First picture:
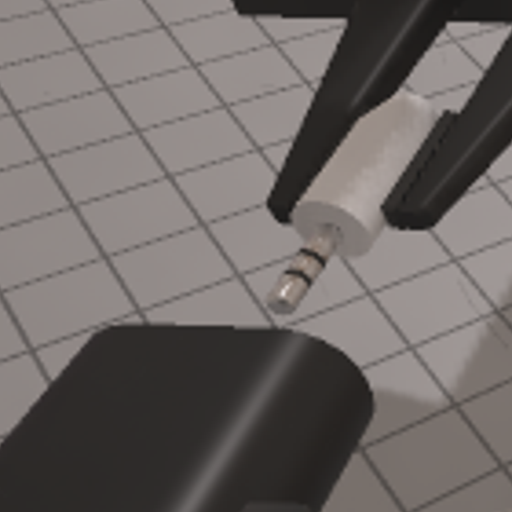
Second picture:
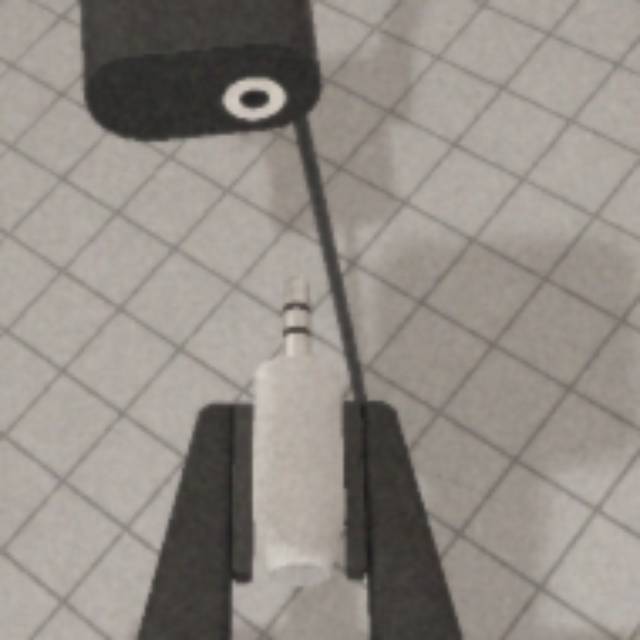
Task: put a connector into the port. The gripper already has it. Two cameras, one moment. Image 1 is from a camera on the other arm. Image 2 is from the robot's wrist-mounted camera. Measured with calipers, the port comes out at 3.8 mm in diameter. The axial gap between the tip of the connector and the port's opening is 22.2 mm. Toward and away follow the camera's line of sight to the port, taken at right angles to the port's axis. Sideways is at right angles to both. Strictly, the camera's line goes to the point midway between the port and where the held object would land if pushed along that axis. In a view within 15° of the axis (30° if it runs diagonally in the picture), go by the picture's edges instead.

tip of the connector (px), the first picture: [277, 308]
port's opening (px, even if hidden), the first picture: [180, 392]
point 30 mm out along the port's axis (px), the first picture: [305, 221]
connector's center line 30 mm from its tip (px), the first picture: [386, 151]
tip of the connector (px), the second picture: [296, 282]
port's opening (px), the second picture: [254, 99]
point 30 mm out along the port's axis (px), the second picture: [277, 308]
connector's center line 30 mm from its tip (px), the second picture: [298, 500]
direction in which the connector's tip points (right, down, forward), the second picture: [-0.04, -0.88, 0.47]
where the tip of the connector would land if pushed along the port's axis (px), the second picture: [279, 135]
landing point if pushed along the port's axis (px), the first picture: [184, 442]

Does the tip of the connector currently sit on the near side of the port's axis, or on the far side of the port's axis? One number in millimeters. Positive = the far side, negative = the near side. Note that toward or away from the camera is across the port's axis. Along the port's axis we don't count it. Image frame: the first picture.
8

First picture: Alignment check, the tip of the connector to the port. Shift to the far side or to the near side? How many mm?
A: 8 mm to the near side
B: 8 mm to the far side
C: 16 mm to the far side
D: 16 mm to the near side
A

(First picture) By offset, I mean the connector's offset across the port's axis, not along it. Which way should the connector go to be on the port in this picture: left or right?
left

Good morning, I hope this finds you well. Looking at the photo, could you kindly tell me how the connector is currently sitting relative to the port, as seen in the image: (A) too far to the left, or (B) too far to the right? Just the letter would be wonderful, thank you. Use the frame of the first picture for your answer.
B

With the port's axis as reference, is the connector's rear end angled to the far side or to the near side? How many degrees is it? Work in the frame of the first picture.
near side, 8°

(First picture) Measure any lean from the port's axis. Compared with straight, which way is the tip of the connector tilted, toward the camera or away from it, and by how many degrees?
Away from the camera, 8°

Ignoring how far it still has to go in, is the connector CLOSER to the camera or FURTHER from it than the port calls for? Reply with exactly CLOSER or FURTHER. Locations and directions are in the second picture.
FURTHER
